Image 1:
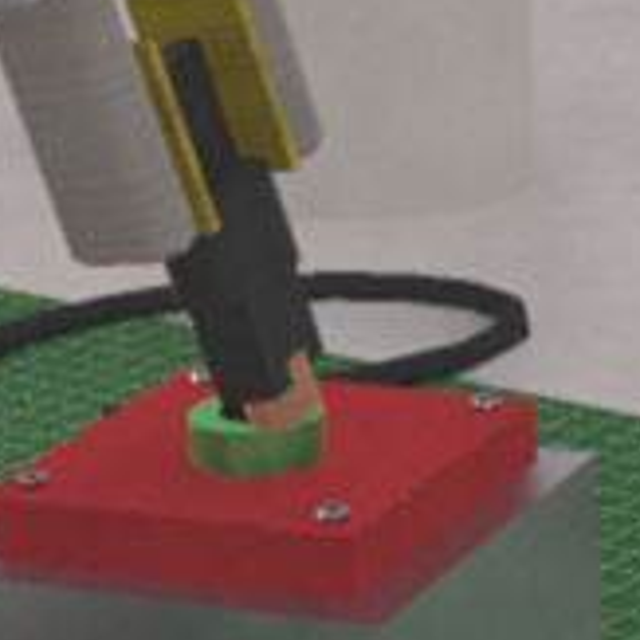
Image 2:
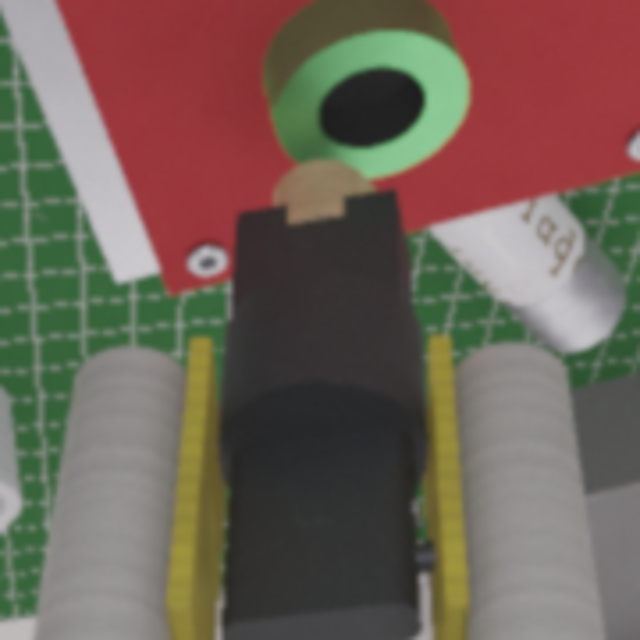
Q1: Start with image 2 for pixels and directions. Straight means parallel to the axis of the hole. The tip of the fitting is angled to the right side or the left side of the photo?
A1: It is angled to the right side.
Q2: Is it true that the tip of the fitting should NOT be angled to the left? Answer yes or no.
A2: no
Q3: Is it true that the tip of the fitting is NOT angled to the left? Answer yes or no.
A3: yes
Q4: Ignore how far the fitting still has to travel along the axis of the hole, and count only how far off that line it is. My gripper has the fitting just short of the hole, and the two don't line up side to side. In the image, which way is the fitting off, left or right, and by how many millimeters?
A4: Left, 7.0 mm
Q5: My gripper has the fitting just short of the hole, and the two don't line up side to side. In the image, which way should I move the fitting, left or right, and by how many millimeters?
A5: Right, 7.0 mm
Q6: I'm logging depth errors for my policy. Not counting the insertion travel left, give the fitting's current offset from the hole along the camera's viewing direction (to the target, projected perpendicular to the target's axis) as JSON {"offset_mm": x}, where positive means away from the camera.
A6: {"offset_mm": 8.0}
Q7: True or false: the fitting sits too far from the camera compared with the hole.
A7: True
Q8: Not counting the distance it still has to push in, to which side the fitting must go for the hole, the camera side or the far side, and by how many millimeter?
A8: To the camera side, 8.0 mm.
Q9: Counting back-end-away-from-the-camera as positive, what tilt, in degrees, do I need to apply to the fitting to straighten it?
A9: 12 degrees
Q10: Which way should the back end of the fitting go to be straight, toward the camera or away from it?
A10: Away from the camera, by 12°.
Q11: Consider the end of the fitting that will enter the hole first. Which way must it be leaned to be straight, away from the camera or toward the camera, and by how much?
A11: Toward the camera, 12°
